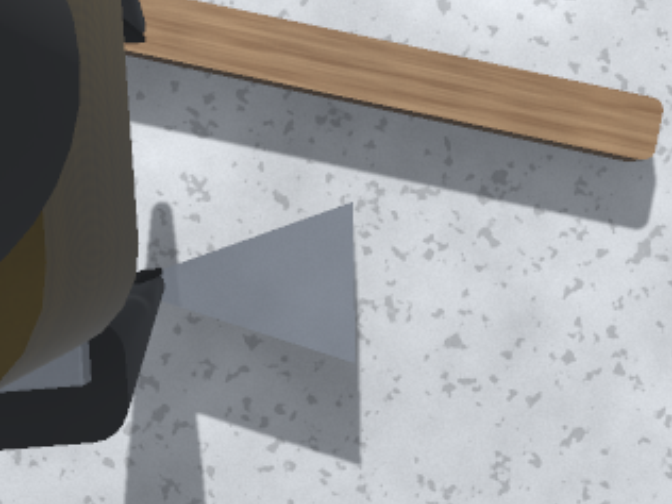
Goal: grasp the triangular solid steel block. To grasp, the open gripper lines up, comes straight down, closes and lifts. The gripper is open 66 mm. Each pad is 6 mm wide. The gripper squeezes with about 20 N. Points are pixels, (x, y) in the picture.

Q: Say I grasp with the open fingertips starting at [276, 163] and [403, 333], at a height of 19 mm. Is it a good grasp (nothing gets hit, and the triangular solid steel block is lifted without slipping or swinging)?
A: No.
